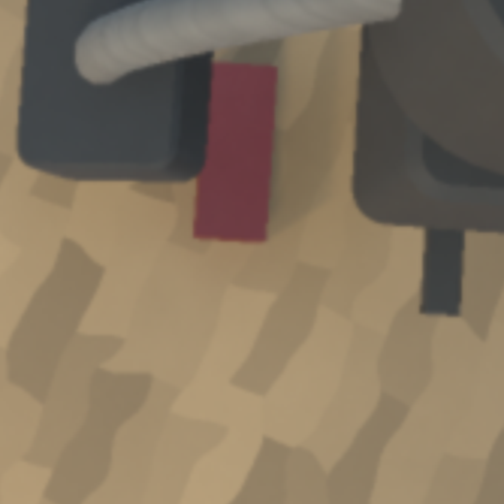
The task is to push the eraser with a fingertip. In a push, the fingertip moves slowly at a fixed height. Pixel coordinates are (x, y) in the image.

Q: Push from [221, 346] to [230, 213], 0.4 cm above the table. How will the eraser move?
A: It slides along with almost no turn.
